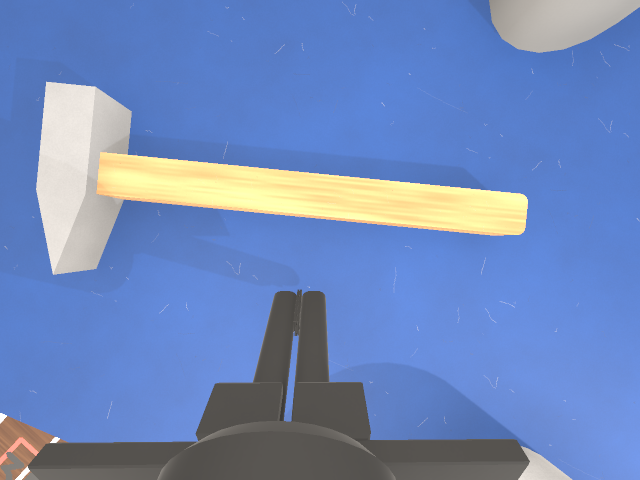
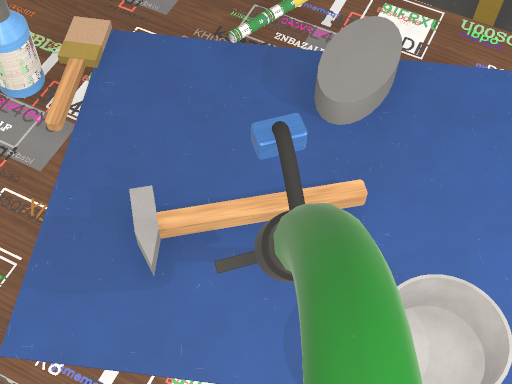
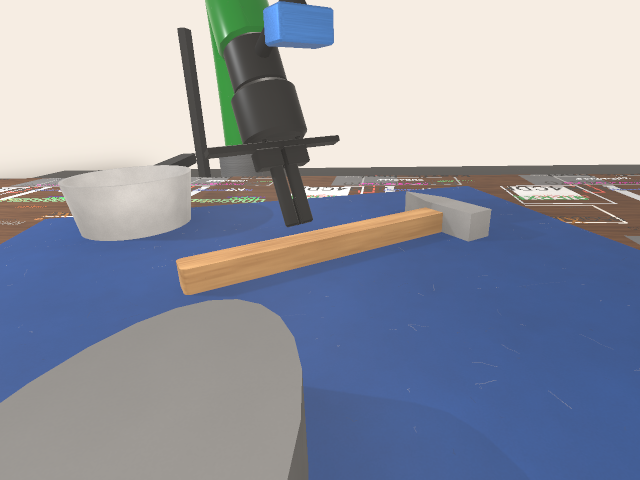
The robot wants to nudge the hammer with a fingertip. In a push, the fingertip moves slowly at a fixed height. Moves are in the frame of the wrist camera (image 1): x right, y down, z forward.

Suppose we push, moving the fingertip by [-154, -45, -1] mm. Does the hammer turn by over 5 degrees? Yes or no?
Yes

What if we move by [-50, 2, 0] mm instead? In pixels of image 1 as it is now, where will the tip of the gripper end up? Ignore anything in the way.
[209, 299]

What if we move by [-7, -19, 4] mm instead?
[288, 261]
